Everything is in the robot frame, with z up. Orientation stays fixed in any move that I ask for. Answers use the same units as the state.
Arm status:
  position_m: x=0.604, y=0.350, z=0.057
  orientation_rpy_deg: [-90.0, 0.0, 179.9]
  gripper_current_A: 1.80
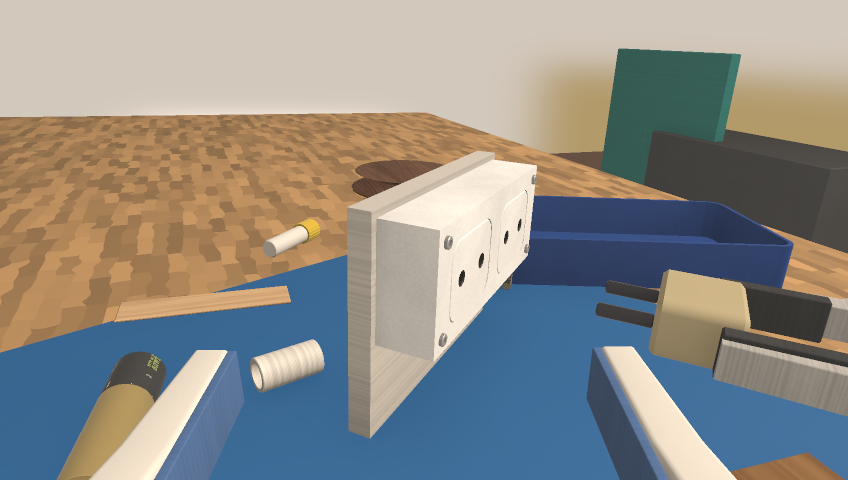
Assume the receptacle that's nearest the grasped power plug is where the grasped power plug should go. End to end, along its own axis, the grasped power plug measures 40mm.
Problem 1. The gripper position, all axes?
x=0.604, y=0.350, z=0.057
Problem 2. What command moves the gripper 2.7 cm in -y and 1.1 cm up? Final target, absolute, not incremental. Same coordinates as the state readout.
x=0.604, y=0.323, z=0.068
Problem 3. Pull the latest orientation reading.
[-90.0, 0.0, 179.9]
